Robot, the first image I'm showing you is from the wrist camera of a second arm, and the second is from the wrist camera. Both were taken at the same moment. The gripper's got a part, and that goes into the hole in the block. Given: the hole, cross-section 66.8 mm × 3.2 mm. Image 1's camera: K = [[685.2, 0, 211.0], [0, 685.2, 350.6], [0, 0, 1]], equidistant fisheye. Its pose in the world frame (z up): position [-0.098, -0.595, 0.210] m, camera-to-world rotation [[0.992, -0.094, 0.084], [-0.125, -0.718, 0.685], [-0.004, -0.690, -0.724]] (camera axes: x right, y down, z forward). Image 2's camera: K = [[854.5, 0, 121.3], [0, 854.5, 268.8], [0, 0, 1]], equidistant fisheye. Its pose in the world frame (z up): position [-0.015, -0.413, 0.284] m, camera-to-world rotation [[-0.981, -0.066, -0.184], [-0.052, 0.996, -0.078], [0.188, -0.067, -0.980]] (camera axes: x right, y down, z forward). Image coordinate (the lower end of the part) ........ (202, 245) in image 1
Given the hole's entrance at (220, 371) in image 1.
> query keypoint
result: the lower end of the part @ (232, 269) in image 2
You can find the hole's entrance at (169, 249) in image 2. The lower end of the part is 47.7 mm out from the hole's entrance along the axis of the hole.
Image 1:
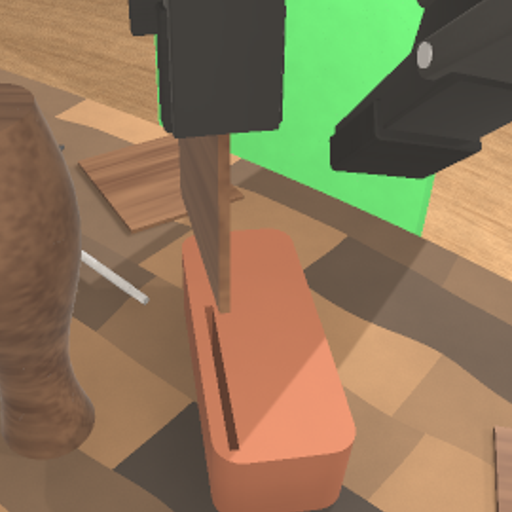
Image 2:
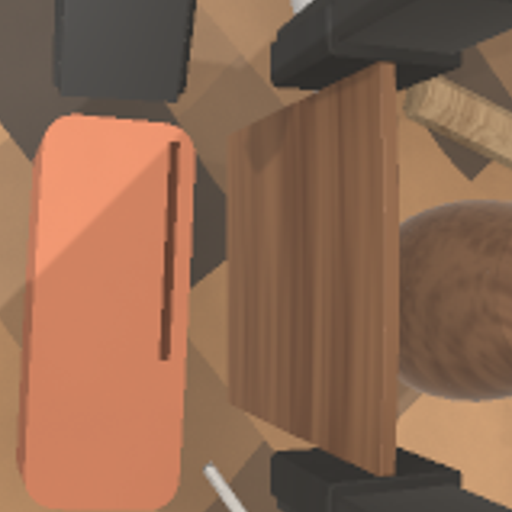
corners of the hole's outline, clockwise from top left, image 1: (204, 306), (212, 305), (239, 449), (229, 450)
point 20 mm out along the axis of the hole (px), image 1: (220, 329)
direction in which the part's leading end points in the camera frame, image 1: [0.01, 0.74, 0.68]
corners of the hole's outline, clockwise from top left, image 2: (169, 140), (179, 141), (169, 360), (159, 360)
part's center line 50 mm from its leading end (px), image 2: (312, 269)
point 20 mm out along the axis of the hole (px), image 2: (187, 242)
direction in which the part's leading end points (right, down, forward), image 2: [-0.19, 0.00, 0.98]
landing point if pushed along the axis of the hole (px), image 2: (182, 279)
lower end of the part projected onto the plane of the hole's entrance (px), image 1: (204, 353)
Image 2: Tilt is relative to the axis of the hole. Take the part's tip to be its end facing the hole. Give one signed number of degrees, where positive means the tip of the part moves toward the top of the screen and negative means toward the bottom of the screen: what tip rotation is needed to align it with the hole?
-4
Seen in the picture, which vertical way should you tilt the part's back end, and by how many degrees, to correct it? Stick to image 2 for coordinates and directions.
Up, 4°
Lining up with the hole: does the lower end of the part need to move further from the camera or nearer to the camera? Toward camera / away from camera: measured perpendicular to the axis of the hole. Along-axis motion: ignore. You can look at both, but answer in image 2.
nearer
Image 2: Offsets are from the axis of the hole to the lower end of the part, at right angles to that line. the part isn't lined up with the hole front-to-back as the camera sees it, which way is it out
back, away from the camera
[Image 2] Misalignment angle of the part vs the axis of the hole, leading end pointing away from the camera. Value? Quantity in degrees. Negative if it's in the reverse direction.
1
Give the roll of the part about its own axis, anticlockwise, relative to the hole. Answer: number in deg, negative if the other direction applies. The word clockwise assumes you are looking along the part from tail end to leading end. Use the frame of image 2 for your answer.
4
